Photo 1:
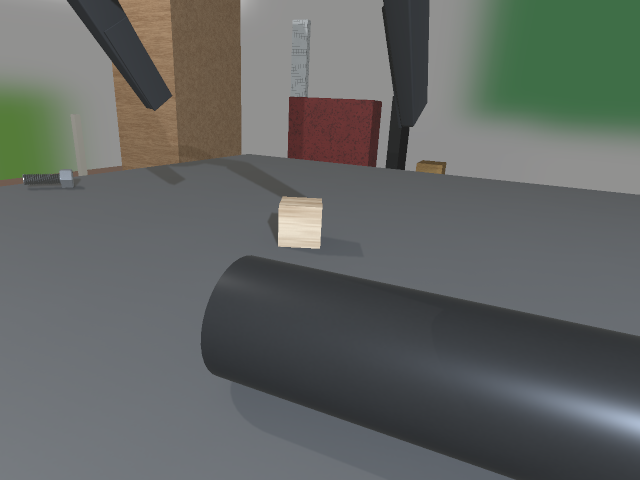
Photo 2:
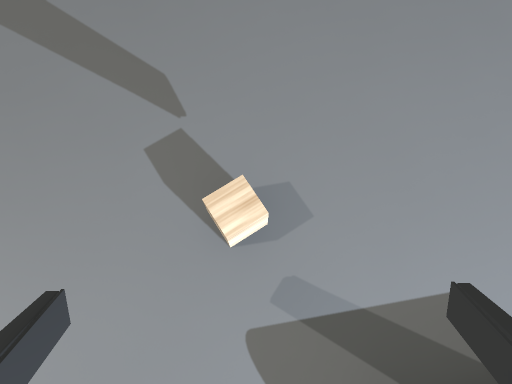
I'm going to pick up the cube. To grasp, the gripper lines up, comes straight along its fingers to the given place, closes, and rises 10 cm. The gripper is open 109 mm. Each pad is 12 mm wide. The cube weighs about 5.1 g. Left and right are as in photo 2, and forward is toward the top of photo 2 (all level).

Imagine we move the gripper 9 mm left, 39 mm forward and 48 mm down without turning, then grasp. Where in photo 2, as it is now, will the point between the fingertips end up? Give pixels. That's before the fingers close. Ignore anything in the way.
[236, 213]

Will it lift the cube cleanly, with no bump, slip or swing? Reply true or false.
true
